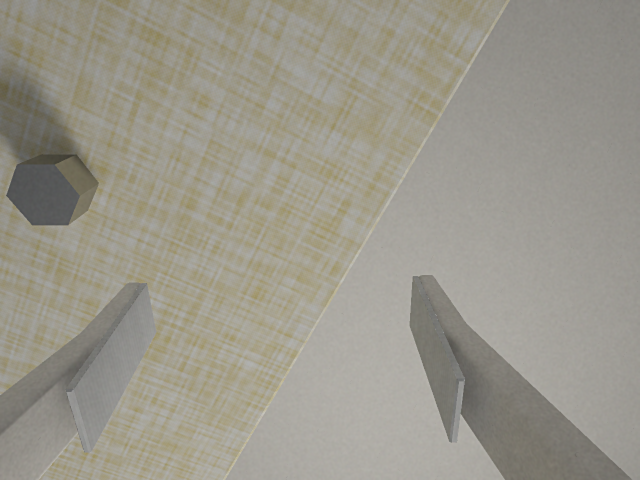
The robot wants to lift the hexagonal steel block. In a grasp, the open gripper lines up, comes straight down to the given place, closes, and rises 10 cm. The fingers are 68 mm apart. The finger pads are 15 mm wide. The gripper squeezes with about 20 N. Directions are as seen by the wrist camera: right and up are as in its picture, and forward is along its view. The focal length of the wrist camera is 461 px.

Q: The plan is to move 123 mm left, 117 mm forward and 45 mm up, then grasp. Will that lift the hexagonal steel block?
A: Yes.

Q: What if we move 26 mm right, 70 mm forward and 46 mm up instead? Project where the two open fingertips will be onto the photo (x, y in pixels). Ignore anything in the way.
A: (276, 171) and (440, 167)
